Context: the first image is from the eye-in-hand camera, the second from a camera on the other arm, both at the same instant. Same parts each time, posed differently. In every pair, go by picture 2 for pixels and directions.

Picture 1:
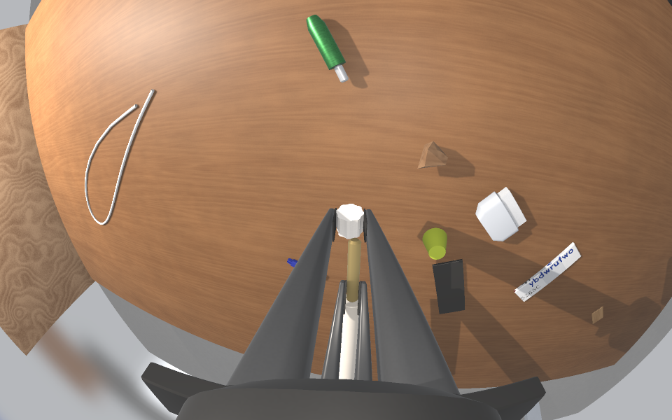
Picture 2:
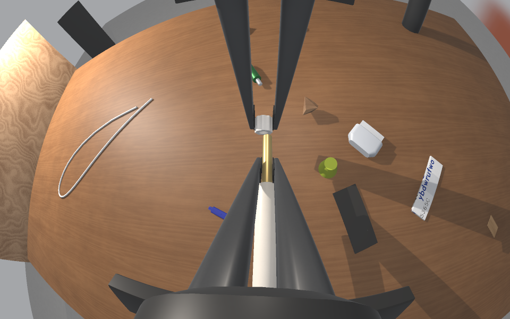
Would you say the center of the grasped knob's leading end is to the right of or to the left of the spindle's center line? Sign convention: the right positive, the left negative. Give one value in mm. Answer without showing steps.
-3.2
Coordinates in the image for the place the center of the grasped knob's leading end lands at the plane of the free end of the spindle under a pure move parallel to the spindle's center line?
[263, 137]

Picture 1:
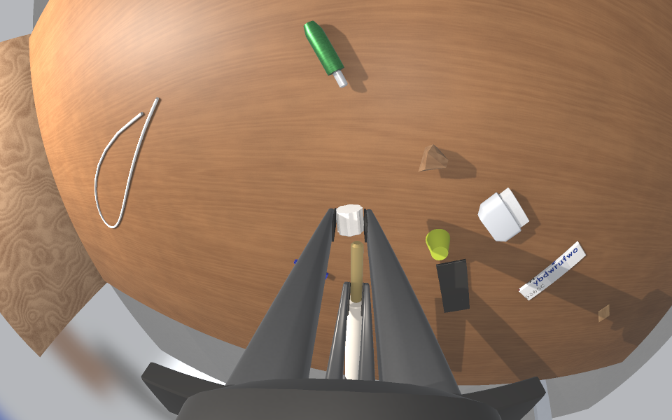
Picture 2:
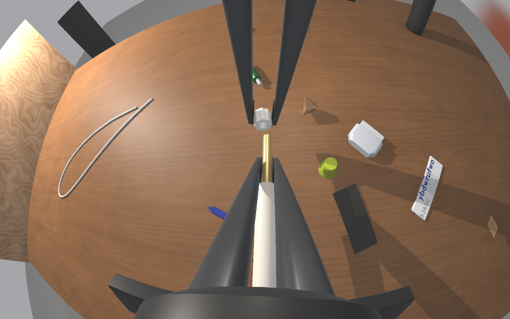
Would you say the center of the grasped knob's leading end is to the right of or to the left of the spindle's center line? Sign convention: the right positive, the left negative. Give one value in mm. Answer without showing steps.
-3.6
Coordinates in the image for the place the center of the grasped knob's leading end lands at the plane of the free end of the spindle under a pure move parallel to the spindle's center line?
[263, 133]
